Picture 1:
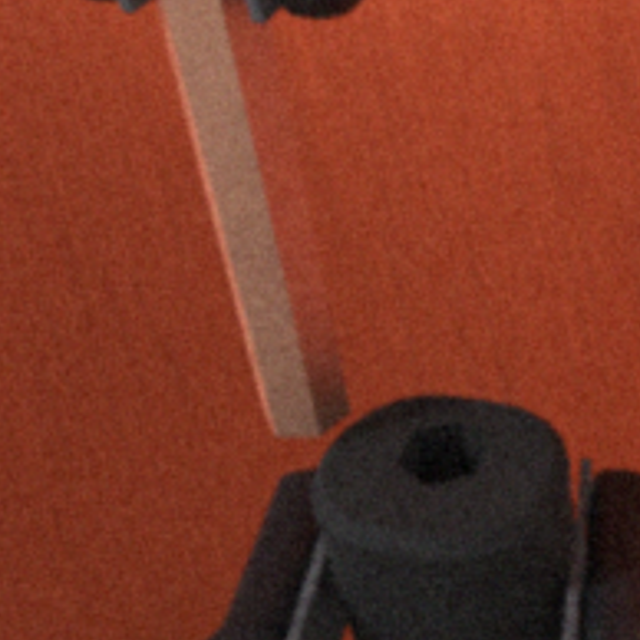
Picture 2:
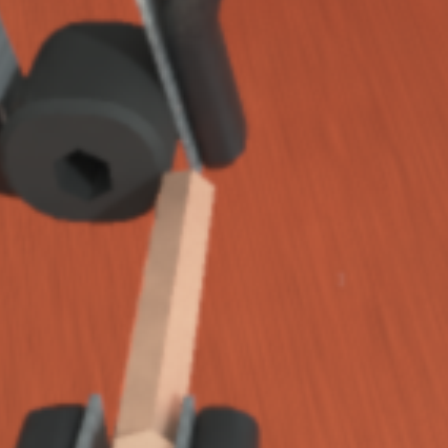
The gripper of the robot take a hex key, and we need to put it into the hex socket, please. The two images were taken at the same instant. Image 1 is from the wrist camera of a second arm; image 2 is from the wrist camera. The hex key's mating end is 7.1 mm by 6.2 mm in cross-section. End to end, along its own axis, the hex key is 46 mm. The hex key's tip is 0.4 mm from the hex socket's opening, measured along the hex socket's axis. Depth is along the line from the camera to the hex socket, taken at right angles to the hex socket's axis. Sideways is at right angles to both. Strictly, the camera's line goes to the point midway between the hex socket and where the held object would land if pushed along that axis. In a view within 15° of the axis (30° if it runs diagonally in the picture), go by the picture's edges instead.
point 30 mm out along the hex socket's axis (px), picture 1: (382, 113)
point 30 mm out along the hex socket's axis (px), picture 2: (23, 348)
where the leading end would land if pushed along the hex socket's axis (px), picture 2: (186, 187)
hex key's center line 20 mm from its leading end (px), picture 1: (258, 201)
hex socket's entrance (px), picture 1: (444, 452)
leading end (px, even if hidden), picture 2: (186, 189)

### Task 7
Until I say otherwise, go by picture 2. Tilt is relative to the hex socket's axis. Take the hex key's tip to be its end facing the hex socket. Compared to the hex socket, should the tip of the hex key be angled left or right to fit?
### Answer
Right.

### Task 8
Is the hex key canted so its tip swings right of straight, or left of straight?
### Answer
Left
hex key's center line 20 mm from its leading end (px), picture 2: (167, 308)

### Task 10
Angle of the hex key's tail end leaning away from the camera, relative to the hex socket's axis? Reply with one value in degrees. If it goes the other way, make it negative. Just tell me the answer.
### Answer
4

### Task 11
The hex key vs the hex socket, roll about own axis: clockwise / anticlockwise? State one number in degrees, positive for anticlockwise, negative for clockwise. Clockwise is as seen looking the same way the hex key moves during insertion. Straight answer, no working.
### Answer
-18

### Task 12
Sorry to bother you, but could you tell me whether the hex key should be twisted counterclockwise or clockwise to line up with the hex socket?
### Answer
Counterclockwise
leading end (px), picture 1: (309, 417)
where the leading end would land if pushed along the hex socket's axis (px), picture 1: (310, 420)
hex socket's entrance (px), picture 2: (83, 175)

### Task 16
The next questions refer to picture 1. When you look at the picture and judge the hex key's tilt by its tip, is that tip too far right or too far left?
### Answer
The tip is too far left.

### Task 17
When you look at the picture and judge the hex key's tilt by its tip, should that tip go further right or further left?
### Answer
The tip should go further right.
